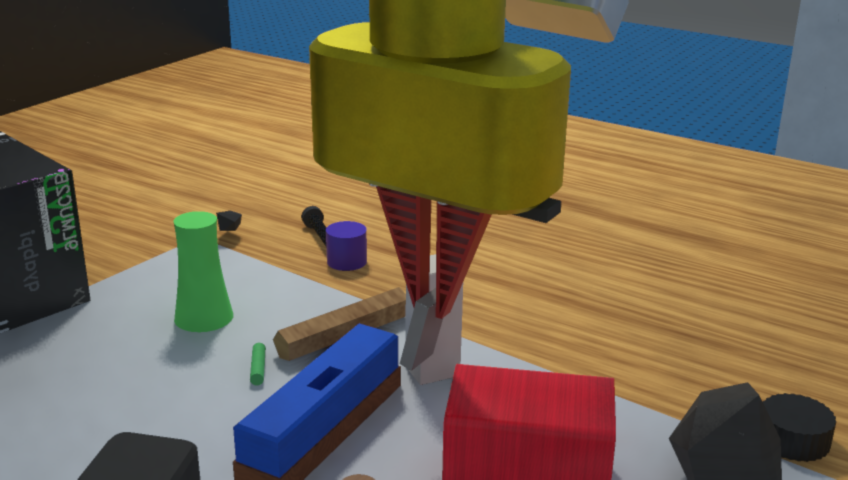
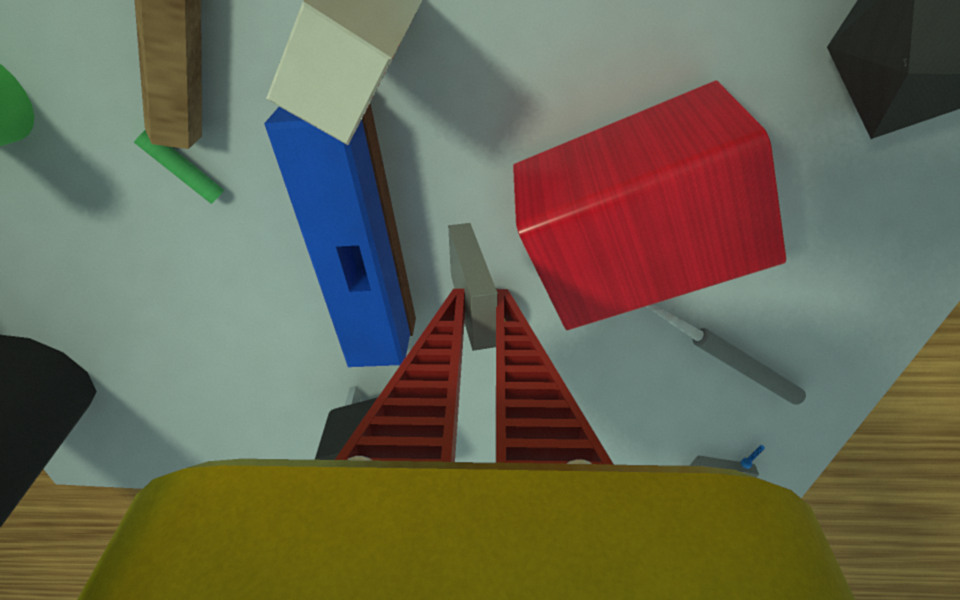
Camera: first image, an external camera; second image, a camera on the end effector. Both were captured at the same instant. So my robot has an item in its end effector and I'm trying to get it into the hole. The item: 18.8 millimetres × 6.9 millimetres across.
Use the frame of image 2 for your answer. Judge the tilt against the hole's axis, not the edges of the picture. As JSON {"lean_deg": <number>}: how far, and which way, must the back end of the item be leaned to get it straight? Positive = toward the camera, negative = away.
{"lean_deg": -5}

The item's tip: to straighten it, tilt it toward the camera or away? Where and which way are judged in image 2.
Toward, by 5°.

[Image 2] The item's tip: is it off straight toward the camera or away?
Away, by 5°.

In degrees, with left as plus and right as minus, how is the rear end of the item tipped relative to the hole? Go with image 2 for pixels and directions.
-12°

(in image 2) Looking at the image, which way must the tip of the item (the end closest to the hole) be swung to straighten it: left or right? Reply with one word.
right

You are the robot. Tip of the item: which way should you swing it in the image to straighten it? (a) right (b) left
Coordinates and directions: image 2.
a

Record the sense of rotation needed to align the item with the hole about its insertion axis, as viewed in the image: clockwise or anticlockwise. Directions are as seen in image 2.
anticlockwise

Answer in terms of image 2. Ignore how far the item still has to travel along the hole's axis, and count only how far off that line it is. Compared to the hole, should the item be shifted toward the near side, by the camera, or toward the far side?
Toward the far side, 29.2 mm.

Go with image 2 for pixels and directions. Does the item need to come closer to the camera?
No.

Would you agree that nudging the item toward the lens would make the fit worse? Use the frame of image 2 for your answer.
Yes

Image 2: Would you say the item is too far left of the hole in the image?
No

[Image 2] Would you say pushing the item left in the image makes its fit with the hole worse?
No

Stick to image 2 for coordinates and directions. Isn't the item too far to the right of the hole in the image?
Yes
